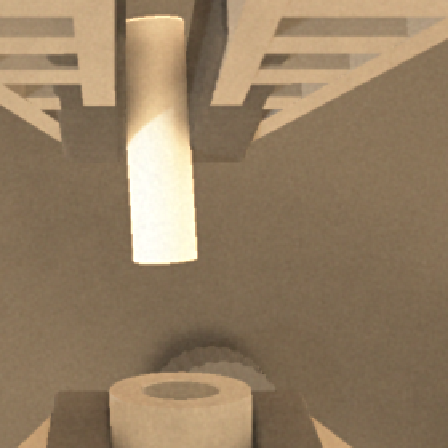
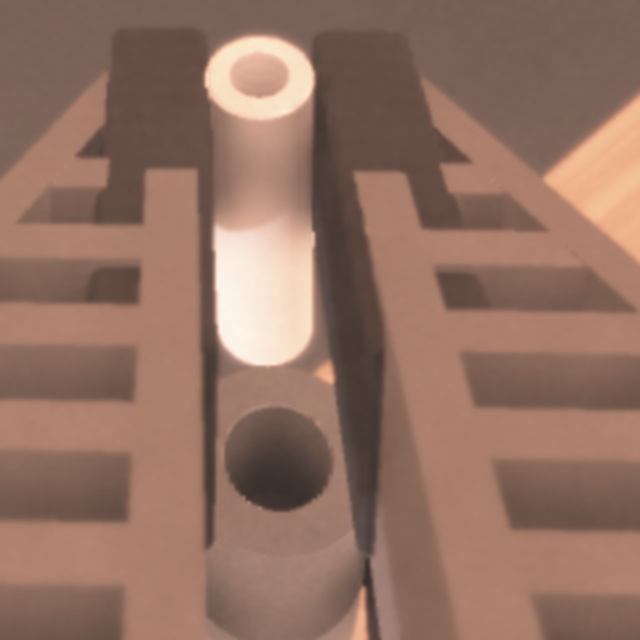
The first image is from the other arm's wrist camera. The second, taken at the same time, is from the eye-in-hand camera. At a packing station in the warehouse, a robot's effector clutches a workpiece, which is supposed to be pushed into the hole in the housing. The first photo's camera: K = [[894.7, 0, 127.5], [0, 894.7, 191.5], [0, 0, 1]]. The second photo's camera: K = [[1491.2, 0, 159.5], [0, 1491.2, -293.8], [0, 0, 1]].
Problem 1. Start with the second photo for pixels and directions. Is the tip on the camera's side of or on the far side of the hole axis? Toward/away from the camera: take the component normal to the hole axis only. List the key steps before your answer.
The second photo: tip at (264, 322), hole at (277, 455)
The first photo: tip at (165, 259), hole at (180, 388)
Let g be the gap along the axis, d the offset away from the second photo's camera, and s the offset to the right in the second photo
s ≈ -1.7 mm
In the second photo it looks 9.8 mm out along the axis: 0.5 g + 0.86 d + 0.01 s = 9.8
In the first photo it looks 15.9 mm out along the axis: 0.97 g + 0.25 d - 0.01 s = 15.9
Solving: g = 15.8 mm, d = 2.2 mm
Answer: Far side
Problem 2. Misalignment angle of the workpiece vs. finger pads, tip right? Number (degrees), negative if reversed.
3
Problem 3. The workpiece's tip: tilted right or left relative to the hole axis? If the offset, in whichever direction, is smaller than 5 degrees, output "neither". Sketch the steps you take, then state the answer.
Tip at (264, 322)
20 mm back along its center line: (261, 163)
If it were straight, that would be at (272, 163)
The difference has a component of 11.5 px left
At about 13.17 px/mm, that's 11.5 / 13.17 = 0.9 mm
Its back end leans asin(0.9 / 20) = 3° that way, so its tip points right
Answer: neither
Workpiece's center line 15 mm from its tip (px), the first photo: (158, 139)
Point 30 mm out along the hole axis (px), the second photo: (291, 237)
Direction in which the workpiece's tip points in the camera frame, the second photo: [0.05, 0.83, 0.55]
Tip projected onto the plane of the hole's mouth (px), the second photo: (259, 430)
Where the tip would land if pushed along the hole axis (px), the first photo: (166, 384)
